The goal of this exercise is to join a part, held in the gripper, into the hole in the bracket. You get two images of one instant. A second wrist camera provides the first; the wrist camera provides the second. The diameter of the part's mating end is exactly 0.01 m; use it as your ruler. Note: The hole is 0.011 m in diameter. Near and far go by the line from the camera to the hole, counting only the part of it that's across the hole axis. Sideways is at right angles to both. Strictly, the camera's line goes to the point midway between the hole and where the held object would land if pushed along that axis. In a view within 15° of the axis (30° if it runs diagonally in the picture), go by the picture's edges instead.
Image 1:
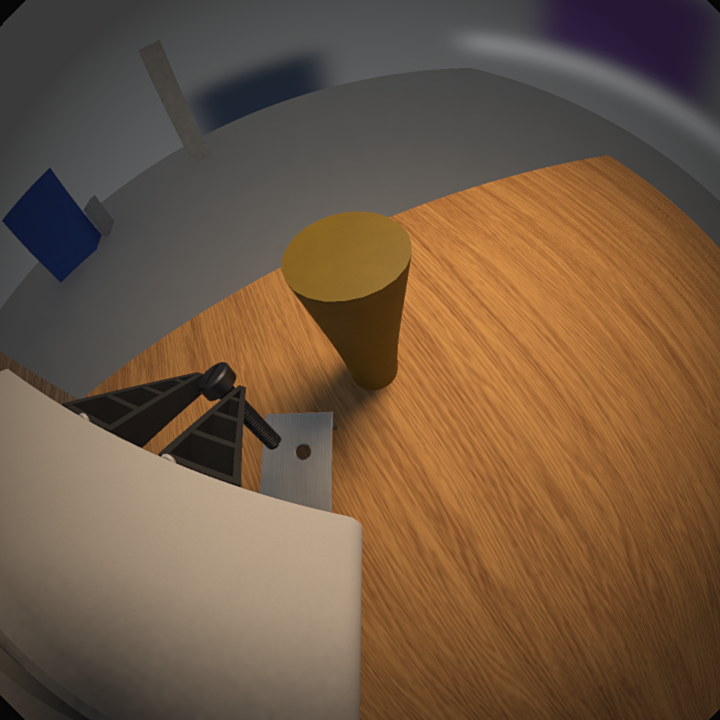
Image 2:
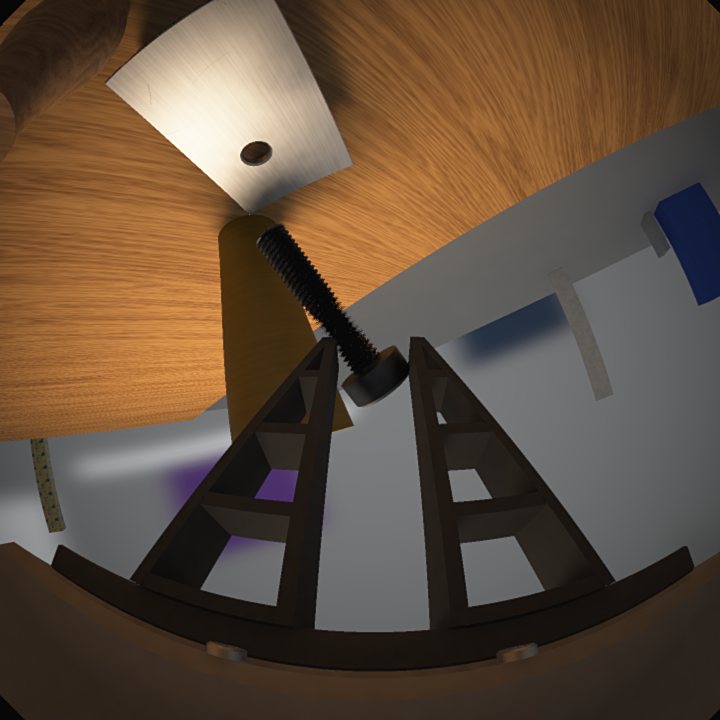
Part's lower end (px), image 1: (274, 443)
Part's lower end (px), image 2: (269, 234)
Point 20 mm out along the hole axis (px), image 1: (292, 445)
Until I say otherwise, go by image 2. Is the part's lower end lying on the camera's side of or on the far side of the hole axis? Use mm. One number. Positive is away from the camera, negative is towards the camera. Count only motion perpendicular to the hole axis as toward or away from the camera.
-4.2
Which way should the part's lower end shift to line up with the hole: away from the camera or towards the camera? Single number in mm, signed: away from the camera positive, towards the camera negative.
4.2
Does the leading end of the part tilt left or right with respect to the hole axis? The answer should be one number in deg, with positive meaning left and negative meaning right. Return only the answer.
22.9
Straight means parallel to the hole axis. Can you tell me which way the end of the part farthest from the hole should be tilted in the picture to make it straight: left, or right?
Left
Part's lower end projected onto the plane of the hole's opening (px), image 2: (254, 145)
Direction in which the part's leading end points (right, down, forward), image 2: [-0.60, -0.79, -0.14]
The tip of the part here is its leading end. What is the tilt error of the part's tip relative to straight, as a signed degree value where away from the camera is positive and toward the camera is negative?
-15.3°
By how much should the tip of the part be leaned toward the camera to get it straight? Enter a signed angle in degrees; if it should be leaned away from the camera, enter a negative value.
-15.3°
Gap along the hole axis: 45.8 mm
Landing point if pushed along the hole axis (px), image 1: (300, 457)
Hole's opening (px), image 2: (256, 153)
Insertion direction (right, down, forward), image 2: [-0.30, -0.93, 0.20]
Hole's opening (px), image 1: (302, 451)
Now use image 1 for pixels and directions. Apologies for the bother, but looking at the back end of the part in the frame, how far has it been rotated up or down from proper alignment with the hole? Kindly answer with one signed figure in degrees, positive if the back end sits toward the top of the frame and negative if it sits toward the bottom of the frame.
+12.1°
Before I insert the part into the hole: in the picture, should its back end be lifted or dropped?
Dropped
